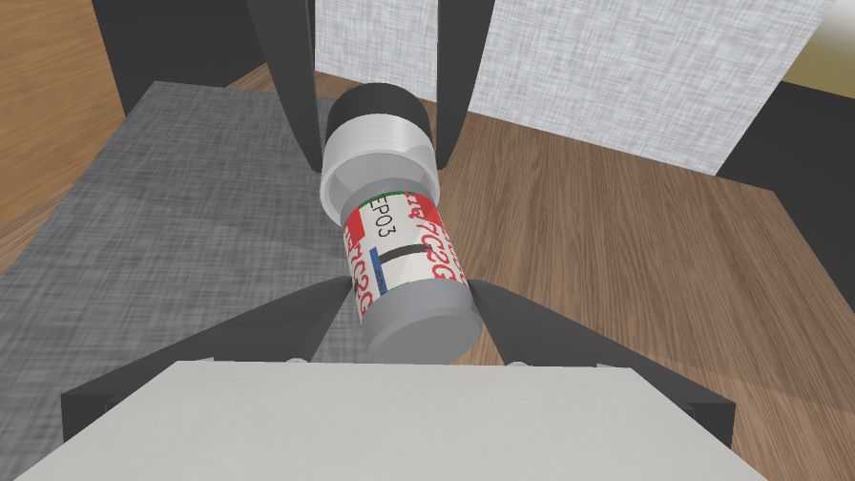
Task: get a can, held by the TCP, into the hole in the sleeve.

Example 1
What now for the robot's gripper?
Swing the can's back end 11° left, pivoting on its leading end. Shift the can 2.8 mm left and 2.2 mm to the near side. Then slide it straight in.
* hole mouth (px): (380, 197)
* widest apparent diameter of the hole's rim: 103 px
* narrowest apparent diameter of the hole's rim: 75 px
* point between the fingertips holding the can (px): (410, 282)
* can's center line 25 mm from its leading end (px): (398, 249)
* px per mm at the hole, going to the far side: 1.5
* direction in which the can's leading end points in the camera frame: [-0.27, -0.73, 0.63]
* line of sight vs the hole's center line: 43°
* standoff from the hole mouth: 7.9 mm
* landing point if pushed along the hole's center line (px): (386, 200)
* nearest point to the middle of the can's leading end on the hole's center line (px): (381, 208)
